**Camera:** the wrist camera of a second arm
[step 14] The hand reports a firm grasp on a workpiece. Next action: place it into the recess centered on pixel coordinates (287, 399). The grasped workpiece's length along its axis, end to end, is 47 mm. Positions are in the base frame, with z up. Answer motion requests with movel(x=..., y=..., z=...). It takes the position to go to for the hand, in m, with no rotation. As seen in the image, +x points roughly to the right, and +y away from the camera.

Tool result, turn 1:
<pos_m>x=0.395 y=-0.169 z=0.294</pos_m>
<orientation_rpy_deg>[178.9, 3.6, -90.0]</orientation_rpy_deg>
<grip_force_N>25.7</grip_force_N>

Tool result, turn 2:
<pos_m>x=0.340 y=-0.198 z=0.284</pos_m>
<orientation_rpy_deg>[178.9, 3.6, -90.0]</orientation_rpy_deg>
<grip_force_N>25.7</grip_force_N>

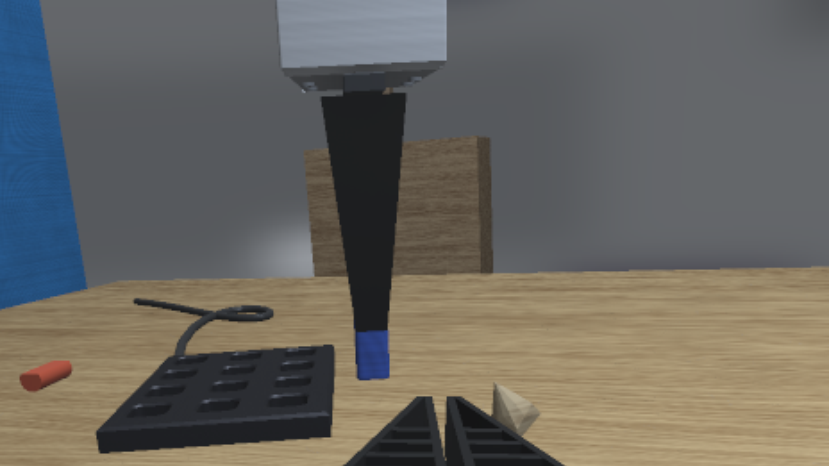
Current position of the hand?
x=0.340 y=-0.198 z=0.284
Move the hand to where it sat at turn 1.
movel(x=0.395, y=-0.169, z=0.294)
